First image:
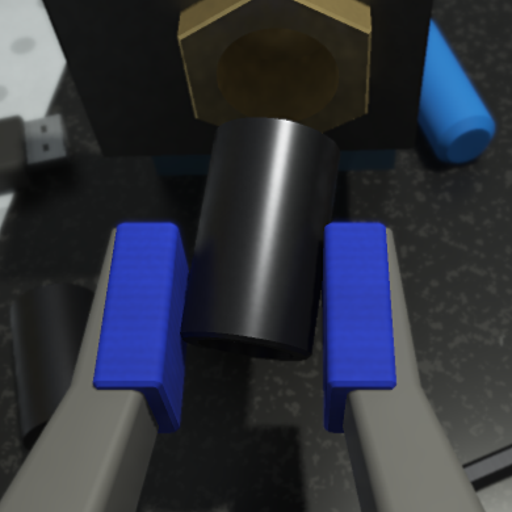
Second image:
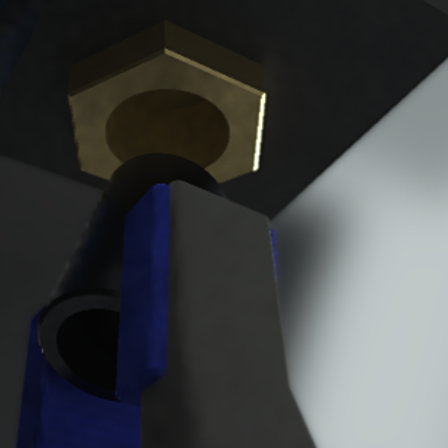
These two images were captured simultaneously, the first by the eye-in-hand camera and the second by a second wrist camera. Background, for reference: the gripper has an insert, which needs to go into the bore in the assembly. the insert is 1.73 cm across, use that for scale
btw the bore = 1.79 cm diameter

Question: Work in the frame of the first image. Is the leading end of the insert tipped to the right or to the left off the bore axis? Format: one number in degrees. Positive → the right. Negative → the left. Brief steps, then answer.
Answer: Leading end at (277, 146)
20 mm back along its center line: (255, 287)
If it were straight, that would be at (274, 268)
The difference has a component of 20.0 px to the left
At about 7.88 px/mm, that's 20.0 / 7.88 = 2.5 mm
Its back end leans asin(2.5 / 20) = 7° that way, so its leading end points to the right
=> 7
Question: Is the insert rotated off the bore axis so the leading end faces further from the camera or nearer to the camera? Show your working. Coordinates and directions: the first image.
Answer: If it were straight, the insert would be seen about 47° from end-on
It's seen about 67° from end-on
Its back end leans 67 - 47 = 20° further from the camera, so its leading end points nearer to the camera
=> nearer
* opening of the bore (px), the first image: (277, 78)
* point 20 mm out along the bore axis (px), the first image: (275, 185)
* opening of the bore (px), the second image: (167, 135)
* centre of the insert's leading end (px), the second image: (166, 209)
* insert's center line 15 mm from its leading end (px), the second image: (139, 277)
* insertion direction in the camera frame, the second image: [-0.01, -0.87, 0.50]
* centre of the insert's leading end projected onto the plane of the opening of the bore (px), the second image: (167, 136)
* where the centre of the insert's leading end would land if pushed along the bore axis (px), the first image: (279, 78)
